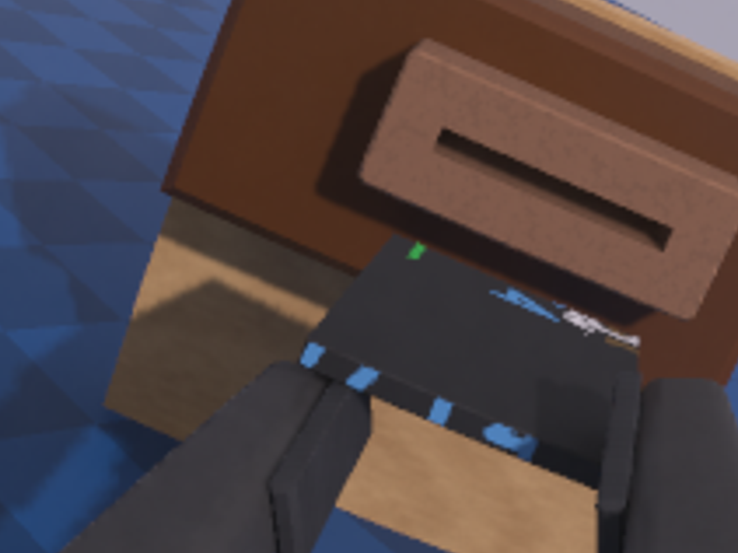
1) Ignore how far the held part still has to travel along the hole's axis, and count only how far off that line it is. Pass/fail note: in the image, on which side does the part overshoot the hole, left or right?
Left

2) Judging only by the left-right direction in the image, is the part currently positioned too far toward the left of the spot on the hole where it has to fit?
Yes

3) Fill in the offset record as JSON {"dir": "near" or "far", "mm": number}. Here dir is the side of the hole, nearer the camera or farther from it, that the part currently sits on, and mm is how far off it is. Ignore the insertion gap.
{"dir": "far", "mm": 7.4}

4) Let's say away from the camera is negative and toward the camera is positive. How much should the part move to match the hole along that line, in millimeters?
+7.4 mm

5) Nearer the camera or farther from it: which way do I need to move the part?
Nearer the camera.

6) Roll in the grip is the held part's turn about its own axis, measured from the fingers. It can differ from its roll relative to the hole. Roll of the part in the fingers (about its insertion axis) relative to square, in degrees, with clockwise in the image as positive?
22.6°

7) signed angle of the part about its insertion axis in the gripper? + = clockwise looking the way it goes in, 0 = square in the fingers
+22.6°

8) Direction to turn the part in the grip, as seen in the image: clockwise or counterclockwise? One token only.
counterclockwise

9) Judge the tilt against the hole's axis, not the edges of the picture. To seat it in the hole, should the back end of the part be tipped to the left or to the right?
right

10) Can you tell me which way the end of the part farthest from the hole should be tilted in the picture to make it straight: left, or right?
Right

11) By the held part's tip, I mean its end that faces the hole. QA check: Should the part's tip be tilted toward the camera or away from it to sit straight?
The tip should be tilted 3.2° toward the camera.

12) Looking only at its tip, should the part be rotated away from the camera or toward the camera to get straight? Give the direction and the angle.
Toward the camera, 3.2°
